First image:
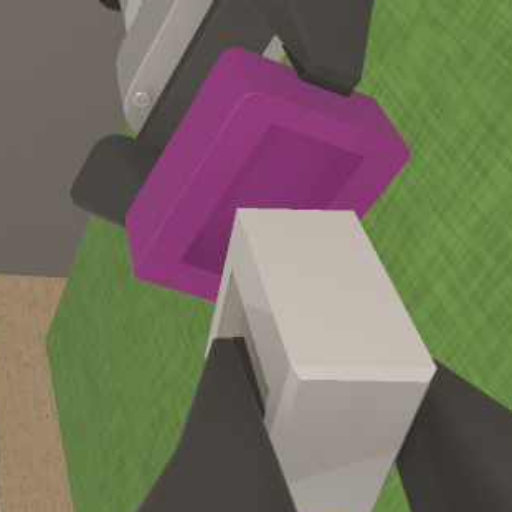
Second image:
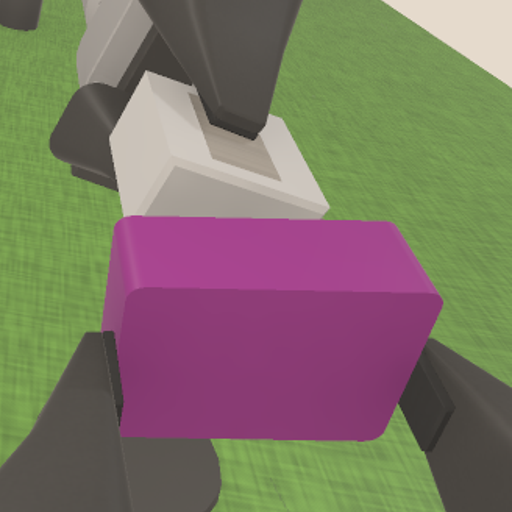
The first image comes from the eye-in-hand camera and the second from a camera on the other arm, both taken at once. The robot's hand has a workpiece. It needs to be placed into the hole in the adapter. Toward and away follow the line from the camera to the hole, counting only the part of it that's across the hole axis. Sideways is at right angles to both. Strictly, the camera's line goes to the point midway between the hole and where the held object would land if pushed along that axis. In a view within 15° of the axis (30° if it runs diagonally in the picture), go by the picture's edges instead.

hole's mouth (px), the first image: (268, 211)
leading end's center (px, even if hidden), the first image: (272, 282)
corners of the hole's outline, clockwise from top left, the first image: (271, 123), (365, 156), (265, 288), (178, 262)
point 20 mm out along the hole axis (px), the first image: (296, 283)
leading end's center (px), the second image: (228, 222)
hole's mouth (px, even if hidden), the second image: (231, 293)
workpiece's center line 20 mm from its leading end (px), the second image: (207, 164)
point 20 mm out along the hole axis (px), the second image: (209, 223)
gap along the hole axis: 18 mm
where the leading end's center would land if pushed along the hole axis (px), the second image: (250, 284)
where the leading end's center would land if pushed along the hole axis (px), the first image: (250, 219)
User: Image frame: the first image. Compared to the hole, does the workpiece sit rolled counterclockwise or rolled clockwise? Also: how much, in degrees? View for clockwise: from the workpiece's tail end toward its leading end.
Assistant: 20 degrees counterclockwise
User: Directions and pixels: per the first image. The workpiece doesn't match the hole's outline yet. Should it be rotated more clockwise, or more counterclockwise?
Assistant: It should be rotated more clockwise.
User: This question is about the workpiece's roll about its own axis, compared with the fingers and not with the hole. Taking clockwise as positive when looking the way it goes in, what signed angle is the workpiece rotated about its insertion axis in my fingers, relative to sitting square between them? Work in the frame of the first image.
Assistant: 2°
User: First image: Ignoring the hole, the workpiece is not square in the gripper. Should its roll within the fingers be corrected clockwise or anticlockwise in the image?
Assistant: Anticlockwise
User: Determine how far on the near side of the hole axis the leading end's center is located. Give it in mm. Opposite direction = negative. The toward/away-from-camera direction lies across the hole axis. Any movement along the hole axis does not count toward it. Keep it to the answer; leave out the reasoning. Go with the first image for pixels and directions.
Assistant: -1
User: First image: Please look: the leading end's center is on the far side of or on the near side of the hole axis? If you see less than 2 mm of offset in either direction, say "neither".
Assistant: neither
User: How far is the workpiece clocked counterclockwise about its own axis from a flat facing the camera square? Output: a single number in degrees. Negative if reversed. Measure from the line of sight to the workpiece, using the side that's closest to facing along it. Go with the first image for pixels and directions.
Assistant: -25
